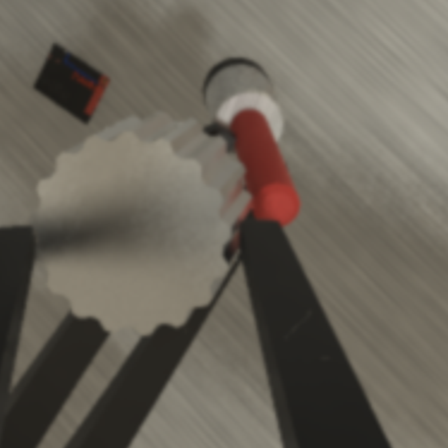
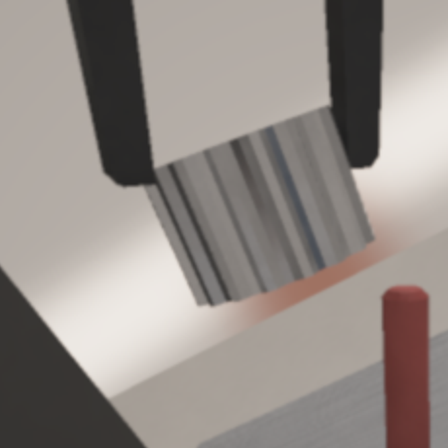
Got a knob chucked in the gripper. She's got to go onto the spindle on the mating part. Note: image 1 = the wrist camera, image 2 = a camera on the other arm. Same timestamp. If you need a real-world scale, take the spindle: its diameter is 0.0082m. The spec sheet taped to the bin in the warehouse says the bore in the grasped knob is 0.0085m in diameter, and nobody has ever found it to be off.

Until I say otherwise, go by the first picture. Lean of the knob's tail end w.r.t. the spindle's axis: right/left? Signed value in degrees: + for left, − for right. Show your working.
Leading end at x=161, y=203
20 mm back along its center line: x=128, y=234
If it were straight, that would be at x=164, y=256
The difference has a component of 30.1 px left
At about 6.83 px/mm, that's 30.1 / 6.83 = 4.4 mm
Its tail end leans asin(4.4 / 20) = 13° that way, so its leading end points right
Answer: 13
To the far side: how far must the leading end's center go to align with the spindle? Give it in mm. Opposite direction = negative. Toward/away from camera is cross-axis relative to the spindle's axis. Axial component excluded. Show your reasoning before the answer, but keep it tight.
The first picture: leading end at x=161, y=203, spindle at x=277, y=208
The second picture: leading end at x=286, y=269, spindle at x=405, y=288
Let g be the gap along the axis, d the offset away from the first picture's camera, and s the offset to the right in the first picture
s ≈ -18.8 mm
In the first picture it looks -6.8 mm out along the axis: 0.41 g + 0.9 d + 0.12 s = -6.8
In the second picture it looks 3.4 mm out along the axis: 0.97 g - 0.17 d + 0.16 s = 3.4
Solving: g = 5.3 mm, d = -7.5 mm
Answer: 7.5
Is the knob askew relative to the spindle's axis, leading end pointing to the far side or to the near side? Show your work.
Leading end at x=161, y=203
20 mm back along its center line: x=128, y=234
If it were straight, that would be at x=164, y=256
The difference has a component of 26.8 px to the near side
At about 6.25 px/mm, that's 26.8 / 6.25 = 4.3 mm
Its tail end leans asin(4.3 / 20) = 12° that way, so its leading end points to the far side
Answer: far side
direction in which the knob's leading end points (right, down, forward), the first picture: [0.25, -0.18, 0.95]
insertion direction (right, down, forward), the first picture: [-0.01, -0.35, 0.94]
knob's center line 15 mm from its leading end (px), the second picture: x=249, y=176
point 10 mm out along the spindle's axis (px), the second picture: x=403, y=229
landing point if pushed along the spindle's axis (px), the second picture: x=288, y=301
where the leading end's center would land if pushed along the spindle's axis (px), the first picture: x=160, y=191
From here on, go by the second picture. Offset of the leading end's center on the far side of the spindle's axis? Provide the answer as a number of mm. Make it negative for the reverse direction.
-6.1
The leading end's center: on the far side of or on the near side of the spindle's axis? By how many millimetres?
6.1 mm to the near side
